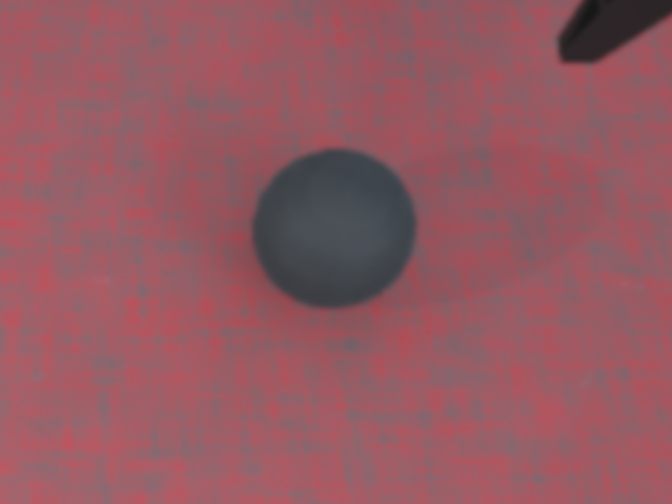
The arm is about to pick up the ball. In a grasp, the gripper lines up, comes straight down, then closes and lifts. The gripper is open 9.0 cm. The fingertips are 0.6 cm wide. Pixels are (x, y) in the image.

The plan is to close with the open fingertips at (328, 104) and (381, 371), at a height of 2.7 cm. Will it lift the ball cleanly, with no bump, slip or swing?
Yes
